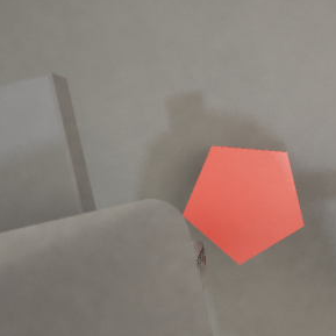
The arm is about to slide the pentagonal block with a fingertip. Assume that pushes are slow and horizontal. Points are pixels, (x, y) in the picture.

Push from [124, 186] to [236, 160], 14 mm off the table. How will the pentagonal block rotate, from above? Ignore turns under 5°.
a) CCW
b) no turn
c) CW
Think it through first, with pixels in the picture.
In the picture, it goes mostly right.
The center of mass is at [246, 194].
The push's line passes above the center of mass.
Pushing right, above the center of mass, turns it clockwise.
Answer: c
